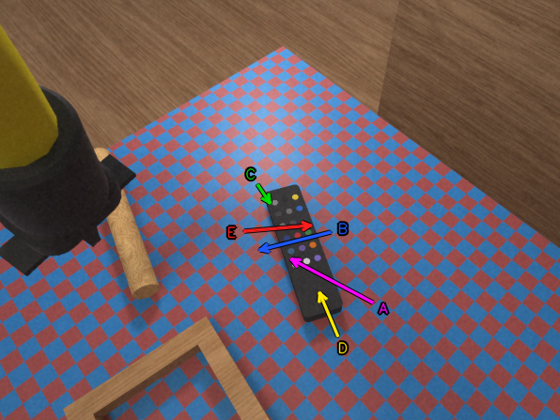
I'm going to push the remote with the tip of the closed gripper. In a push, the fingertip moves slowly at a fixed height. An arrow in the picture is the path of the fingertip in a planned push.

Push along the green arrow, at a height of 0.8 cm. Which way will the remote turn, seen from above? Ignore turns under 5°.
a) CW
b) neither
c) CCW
b
